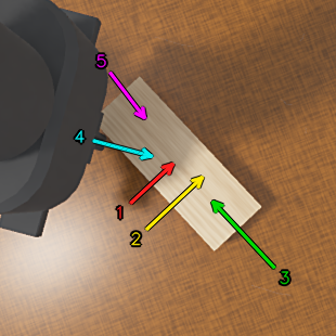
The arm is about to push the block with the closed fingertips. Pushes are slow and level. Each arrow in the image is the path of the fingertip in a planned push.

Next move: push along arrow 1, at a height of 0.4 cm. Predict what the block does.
It slides, and turns clockwise by about 5° (seen from above).
